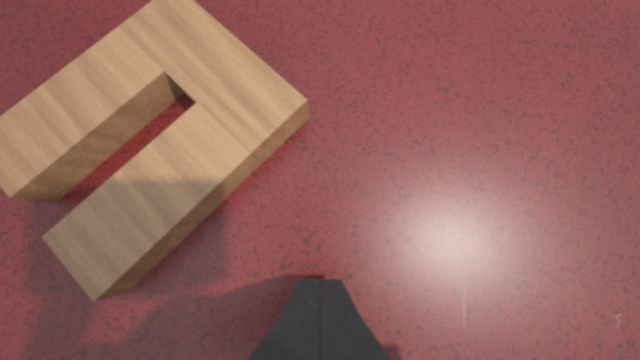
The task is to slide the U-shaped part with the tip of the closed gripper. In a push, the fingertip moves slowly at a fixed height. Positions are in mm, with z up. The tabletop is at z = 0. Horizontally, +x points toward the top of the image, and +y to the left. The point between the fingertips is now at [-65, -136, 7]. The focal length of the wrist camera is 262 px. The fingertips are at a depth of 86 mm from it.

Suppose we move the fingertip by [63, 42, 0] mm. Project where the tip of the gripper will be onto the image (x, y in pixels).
[210, 110]

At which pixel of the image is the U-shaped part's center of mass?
[158, 124]

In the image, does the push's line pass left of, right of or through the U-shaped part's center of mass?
Right of it

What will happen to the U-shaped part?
It slides, and turns counterclockwise by about 20° (seen from above).
